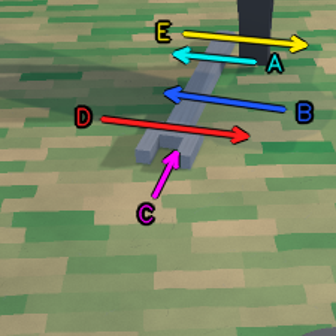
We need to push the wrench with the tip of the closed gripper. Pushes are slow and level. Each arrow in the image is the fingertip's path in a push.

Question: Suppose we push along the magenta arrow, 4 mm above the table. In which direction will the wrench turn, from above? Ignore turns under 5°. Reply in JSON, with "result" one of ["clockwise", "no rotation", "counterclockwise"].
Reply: {"result": "no rotation"}
